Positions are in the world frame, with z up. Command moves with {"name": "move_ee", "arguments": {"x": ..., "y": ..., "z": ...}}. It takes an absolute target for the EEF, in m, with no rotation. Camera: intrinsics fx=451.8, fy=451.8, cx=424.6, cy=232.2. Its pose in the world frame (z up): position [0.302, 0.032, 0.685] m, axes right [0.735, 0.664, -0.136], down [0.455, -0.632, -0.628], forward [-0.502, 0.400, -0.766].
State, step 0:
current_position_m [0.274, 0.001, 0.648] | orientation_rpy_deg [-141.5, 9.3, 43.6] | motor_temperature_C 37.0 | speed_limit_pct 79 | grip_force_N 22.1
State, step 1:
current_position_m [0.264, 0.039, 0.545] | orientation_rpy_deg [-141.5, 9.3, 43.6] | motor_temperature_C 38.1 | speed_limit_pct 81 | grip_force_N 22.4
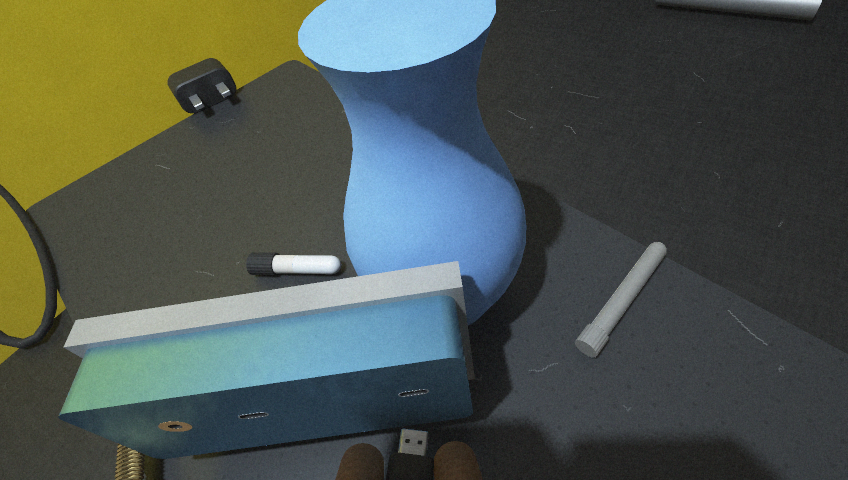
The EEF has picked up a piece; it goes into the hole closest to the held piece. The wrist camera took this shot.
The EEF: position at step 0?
[0.274, 0.001, 0.648]
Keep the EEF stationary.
{"name": "move_ee", "arguments": {"x": 0.264, "y": 0.039, "z": 0.545}}
